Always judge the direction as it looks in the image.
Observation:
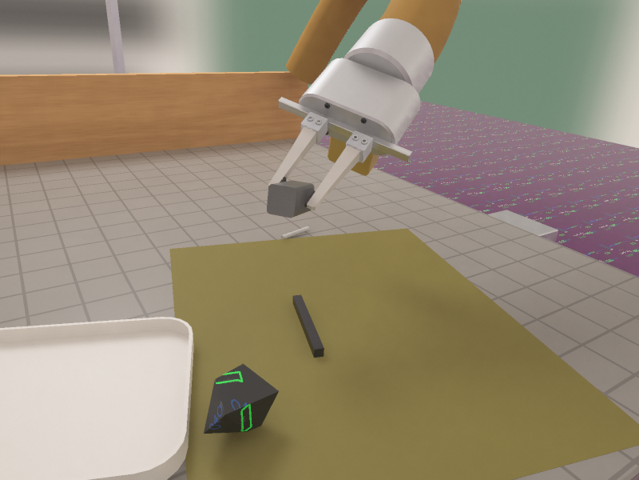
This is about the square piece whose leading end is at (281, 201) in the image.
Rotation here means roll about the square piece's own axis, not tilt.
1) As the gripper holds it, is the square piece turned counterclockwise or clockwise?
counterclockwise
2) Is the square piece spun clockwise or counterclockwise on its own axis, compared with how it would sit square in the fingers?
counterclockwise
